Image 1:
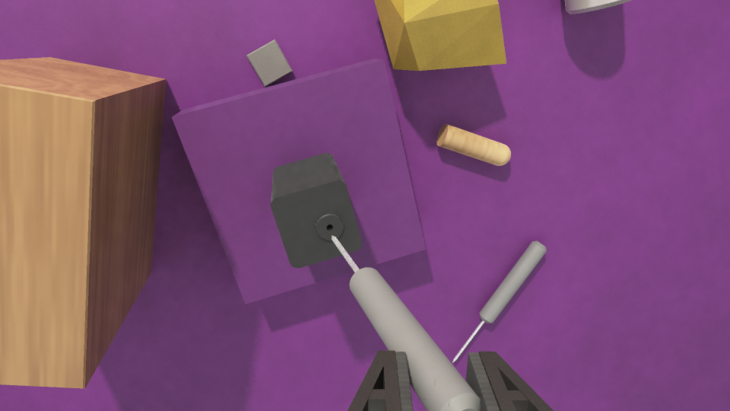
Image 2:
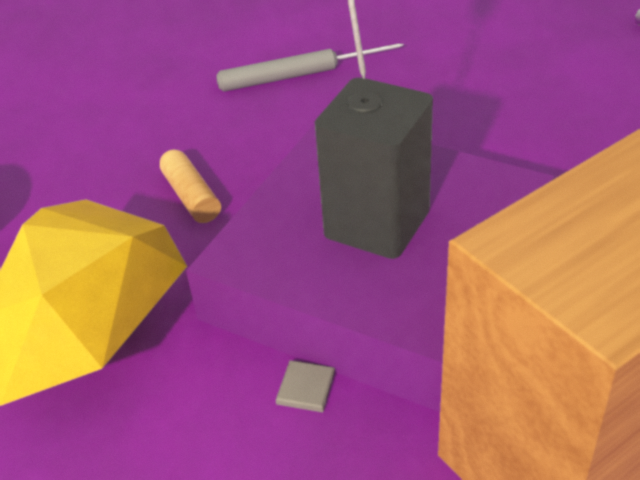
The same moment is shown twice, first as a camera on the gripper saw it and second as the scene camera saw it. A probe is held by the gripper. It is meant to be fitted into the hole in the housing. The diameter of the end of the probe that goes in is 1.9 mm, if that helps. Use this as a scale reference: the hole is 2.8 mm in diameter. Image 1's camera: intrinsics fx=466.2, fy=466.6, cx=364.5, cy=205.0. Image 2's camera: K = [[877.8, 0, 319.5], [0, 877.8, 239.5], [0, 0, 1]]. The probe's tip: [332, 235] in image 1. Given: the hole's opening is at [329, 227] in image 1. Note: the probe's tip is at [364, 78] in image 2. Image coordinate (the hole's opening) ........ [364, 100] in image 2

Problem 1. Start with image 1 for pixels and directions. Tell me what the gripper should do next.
Swing the probe's back end 9° left and 3° to the near side, pivoting on its tip. Then slide it straight in.
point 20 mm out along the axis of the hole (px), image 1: [335, 247]
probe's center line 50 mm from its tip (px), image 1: [378, 301]
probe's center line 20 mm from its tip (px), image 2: [354, 21]
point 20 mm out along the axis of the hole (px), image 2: [363, 47]
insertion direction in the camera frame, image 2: [0.06, 0.73, 0.68]
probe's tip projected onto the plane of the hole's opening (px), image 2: [364, 100]
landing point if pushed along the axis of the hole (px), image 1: [329, 227]
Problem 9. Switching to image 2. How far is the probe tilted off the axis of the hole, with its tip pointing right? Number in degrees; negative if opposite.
7
